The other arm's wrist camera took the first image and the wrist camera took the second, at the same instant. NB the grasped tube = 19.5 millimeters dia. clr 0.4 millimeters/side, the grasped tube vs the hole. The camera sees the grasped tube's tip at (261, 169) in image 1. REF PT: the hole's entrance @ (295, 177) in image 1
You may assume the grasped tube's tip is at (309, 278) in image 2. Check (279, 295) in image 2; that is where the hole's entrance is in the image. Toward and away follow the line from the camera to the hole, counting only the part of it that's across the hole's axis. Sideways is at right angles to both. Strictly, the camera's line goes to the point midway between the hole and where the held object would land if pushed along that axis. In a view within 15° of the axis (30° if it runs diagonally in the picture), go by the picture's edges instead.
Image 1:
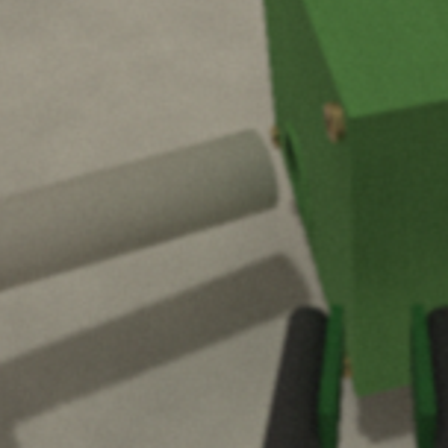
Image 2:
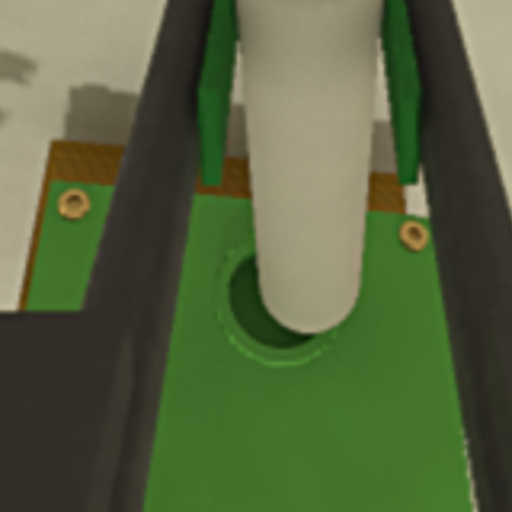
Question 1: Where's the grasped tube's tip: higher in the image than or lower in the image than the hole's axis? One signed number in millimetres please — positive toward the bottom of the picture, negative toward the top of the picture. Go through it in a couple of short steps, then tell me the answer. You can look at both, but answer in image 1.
Tip at (261, 169), hole at (295, 177)
Gap along the axis ≈ 7.0 mm
Pushed straight in, it lands at (290, 163)
Its miss has a component of 14.3 px toward the top of the picture
Scale that way ≈ 4.32 px/mm
Offset = 14.3 / 4.32 = 3.3 mm
Answer: -3.3
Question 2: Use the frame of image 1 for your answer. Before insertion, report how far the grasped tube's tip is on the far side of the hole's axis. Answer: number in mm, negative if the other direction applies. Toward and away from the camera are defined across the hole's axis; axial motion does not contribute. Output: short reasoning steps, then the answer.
Image 1: tip at (261, 169), hole at (295, 177)
Image 2: tip at (309, 278), hole at (279, 295)
Let g be the gap along the axis, d the offset away from image 1's camera, and s the offset downward in image 1
s ≈ -3.3 mm
In image 1 it looks 7.3 mm out along the axis: 0.99 g + 0.1 d = 7.3
In image 2 it looks 5.0 mm out along the axis: 0.49 g + 0.81 d + 0.32 s = 5.0
Solving: g = 7.0 mm, d = 3.2 mm
Answer: 3.2
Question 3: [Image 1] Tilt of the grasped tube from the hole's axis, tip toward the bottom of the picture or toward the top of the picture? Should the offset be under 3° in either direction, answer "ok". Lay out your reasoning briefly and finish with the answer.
Tip at (261, 169)
50 mm back along its center line: (52, 229)
If it were straight, that would be at (50, 210)
The difference has a component of 18.7 px toward the bottom of the picture
At about 4.47 px/mm, that's 18.7 / 4.47 = 4.2 mm
Its back end leans asin(4.2 / 50) = 5° that way, so its tip points toward the top of the picture
Answer: up
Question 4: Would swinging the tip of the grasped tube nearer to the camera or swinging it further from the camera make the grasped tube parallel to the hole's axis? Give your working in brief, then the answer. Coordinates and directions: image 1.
If it were straight, the grasped tube would be seen about 86° from end-on
It's seen about 73° from end-on
Its back end leans 86 - 73 = 13° nearer to the camera, so its tip points further from the camera
Answer: nearer
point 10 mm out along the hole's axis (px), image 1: (252, 185)
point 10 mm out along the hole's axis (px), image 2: (289, 268)
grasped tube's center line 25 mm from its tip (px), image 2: (309, 221)
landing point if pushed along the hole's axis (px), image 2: (301, 296)
